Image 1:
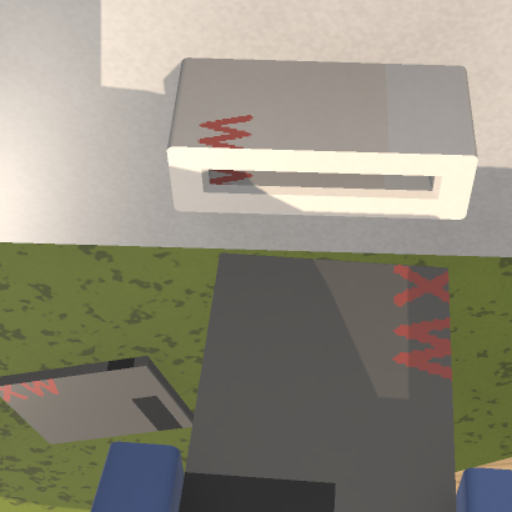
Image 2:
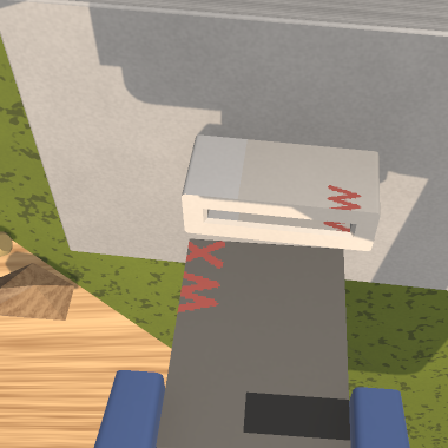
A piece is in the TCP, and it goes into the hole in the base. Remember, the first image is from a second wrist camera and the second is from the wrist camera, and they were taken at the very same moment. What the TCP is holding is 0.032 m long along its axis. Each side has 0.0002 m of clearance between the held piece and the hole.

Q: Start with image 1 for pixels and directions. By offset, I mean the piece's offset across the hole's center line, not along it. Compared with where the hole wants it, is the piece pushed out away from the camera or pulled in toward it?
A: Pushed out
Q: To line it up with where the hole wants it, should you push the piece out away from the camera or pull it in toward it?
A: Pull in
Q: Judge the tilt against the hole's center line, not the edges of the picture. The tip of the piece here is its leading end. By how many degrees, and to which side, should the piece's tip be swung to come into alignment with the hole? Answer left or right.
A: 3 degrees, left
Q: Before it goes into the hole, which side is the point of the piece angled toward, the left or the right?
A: It's angled toward the right.
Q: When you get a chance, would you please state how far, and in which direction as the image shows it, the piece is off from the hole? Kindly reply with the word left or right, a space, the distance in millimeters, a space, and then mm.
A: right 1 mm
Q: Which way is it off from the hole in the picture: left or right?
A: Right
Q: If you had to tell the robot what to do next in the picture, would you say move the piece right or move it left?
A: I'd say move it left.
